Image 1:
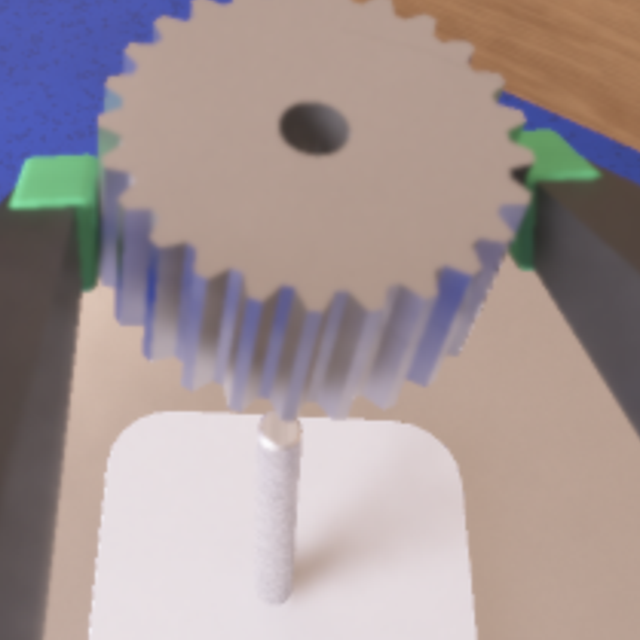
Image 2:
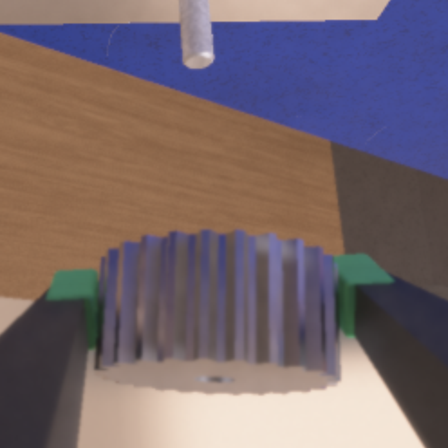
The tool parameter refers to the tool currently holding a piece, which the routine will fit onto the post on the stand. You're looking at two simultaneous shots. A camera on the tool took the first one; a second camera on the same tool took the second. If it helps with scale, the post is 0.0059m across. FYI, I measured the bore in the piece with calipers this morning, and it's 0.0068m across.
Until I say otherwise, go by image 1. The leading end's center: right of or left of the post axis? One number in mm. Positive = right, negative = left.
0.2

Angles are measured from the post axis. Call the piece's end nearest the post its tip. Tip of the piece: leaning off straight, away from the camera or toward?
Away

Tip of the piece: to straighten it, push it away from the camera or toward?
Toward

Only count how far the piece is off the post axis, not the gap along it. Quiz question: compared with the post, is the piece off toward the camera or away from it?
Toward it

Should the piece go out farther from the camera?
Yes

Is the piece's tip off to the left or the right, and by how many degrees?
The left, 6°

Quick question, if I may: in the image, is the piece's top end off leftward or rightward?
It is off 6° rightward.
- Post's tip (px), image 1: [279, 428]
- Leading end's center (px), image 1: [288, 248]
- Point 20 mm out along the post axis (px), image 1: [282, 343]
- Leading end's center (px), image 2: [215, 267]
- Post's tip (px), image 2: [198, 62]
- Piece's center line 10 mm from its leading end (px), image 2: [215, 323]
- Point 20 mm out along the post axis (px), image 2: [206, 159]
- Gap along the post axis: 41.0 mm
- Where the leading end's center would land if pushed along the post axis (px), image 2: [199, 58]
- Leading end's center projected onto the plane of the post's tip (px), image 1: [280, 440]
